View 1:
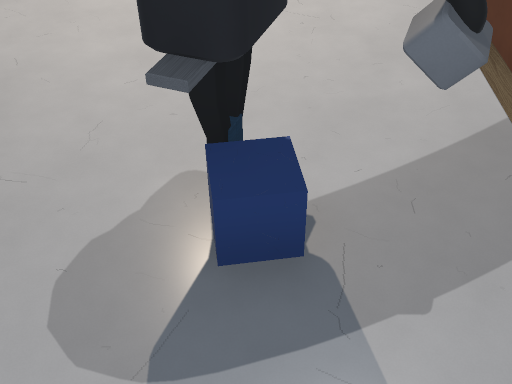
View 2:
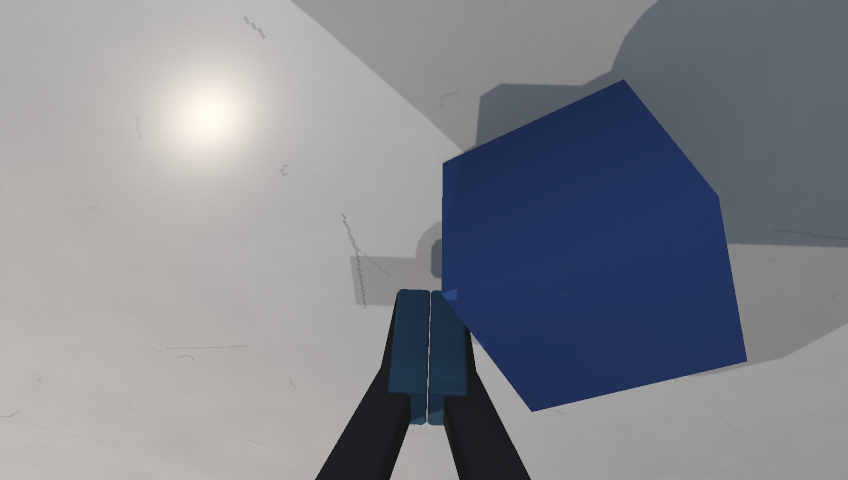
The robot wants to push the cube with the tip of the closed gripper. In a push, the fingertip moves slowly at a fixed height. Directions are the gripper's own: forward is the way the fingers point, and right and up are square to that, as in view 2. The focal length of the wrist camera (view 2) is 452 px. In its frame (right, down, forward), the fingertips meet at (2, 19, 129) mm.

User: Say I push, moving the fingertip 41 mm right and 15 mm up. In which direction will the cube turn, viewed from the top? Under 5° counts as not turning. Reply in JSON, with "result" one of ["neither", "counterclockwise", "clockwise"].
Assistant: {"result": "counterclockwise"}
